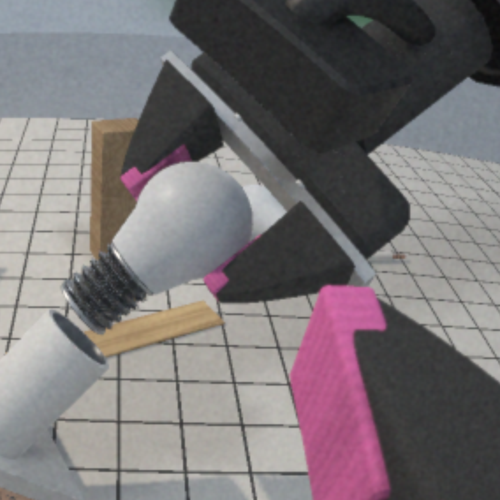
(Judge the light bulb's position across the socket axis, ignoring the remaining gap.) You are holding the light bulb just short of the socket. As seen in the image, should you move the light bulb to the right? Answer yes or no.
Yes
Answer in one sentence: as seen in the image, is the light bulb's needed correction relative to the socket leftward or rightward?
Its needed correction is rightward.
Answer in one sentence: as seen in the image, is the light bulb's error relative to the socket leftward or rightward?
Its error is leftward.
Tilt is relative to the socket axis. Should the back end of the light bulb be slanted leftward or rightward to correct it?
It should be slanted leftward.
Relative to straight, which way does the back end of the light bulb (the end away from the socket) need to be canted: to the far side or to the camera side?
Far side
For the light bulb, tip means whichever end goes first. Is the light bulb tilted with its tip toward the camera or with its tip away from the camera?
It's tilted 3° with its tip away from the camera.
